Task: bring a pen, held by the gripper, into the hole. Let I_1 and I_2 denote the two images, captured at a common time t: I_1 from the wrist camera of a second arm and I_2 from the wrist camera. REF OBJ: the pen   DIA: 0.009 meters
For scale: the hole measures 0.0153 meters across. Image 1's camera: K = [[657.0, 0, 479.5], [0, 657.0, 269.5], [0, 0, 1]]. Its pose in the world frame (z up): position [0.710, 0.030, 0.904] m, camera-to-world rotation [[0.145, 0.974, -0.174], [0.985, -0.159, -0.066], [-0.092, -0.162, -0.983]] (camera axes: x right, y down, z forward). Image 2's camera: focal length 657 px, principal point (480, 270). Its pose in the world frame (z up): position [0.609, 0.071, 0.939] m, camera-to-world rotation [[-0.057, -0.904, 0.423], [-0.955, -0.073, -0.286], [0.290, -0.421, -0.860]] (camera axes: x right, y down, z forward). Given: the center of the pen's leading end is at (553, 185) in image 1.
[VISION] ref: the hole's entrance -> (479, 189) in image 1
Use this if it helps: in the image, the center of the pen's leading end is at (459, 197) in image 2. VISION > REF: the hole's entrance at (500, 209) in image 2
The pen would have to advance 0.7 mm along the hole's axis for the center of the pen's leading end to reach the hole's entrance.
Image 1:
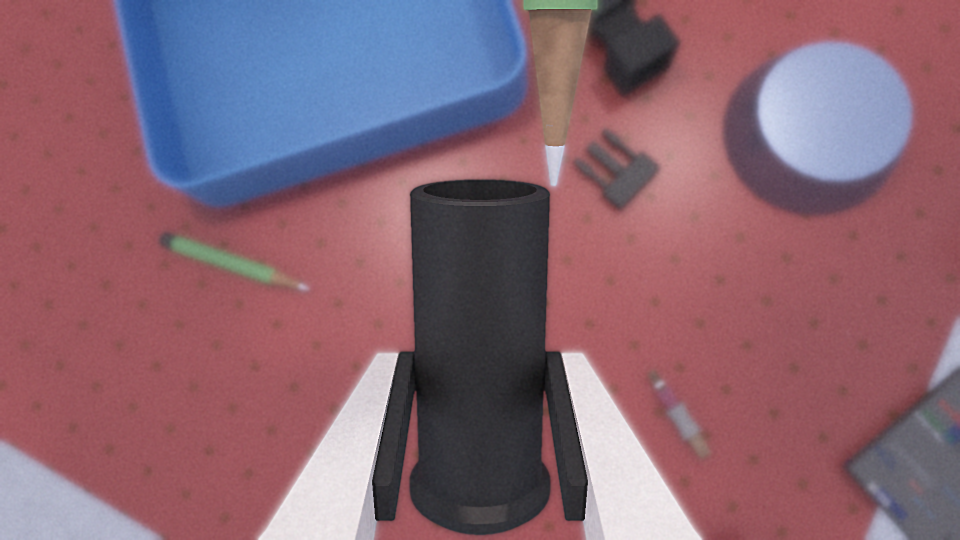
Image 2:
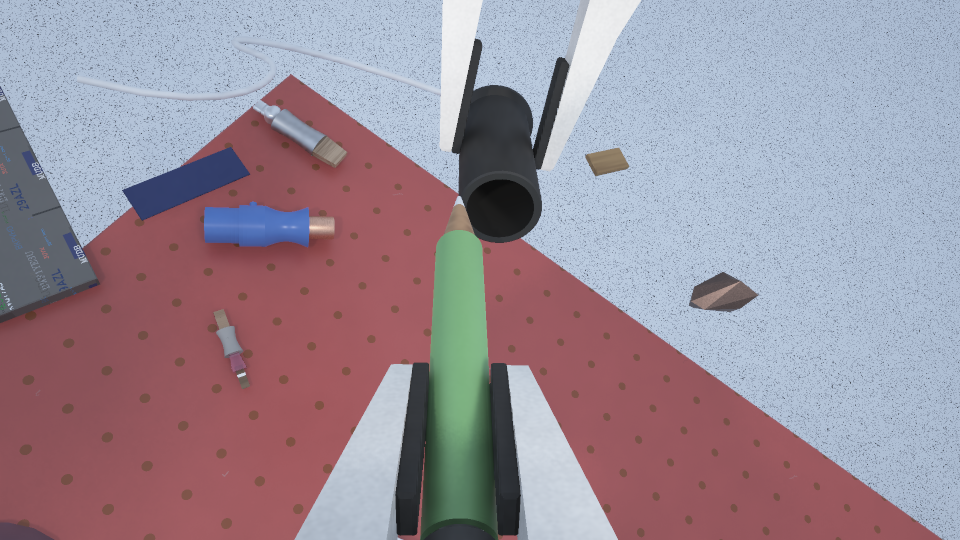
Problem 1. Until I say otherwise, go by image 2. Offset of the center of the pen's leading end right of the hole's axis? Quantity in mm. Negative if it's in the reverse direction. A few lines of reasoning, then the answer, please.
Leading end at (459, 197), hole at (500, 209)
Gap along the axis ≈ 0.7 mm
Pushed straight in, it lands at (459, 196)
Its miss has a component of 40.6 px left
Scale that way ≈ 4.47 px/mm
Offset = 40.6 / 4.47 = 9.1 mm
Answer: -9.1

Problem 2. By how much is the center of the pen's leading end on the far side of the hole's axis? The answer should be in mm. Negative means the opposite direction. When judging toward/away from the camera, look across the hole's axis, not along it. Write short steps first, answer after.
Image 2: leading end at (459, 197), hole at (500, 209)
Image 1: leading end at (553, 185), hole at (479, 189)
Let g be the gap along the axis, d the offset away from image 2's camera, and s the offset to the right in image 2
s ≈ -9.1 mm
In image 2 it looks -3.2 mm out along the axis: 0.52 g + 0.85 d + 0.05 s = -3.2
In image 1 it looks 0.4 mm out along the axis: 0.98 g + 0.17 d - 0.04 s = 0.4
Solving: g = 0.7 mm, d = -3.6 mm
Answer: -3.6

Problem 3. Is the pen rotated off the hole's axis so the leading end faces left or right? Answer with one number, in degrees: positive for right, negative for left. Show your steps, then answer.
Leading end at (459, 197)
50 mm back along its center line: (459, 346)
If it were straight, that would be at (455, 357)
The difference has a component of 3.9 px right
At about 6.29 px/mm, that's 3.9 / 6.29 = 0.6 mm
Its back end leans asin(0.6 / 50) = 1° that way, so its leading end points left
Answer: -1

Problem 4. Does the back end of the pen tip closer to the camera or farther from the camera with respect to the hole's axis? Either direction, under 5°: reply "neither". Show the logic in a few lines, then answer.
Leading end at (459, 197)
50 mm back along its center line: (459, 346)
If it were straight, that would be at (455, 357)
The difference has a component of 10.8 px closer to the camera
At about 4.58 px/mm, that's 10.8 / 4.58 = 2.4 mm
Its back end leans asin(2.4 / 50) = 3° that way, so its leading end points farther from the camera
Answer: neither
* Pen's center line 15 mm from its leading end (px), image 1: (557, 67)
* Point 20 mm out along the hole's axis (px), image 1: (479, 31)
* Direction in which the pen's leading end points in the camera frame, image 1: [0.00, 0.94, 0.34]
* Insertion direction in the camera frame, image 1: [0.00, 0.96, 0.29]
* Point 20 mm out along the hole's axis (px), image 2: (504, 261)
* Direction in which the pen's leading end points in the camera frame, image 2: [-0.03, -0.56, 0.83]
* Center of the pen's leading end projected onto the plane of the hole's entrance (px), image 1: (553, 190)
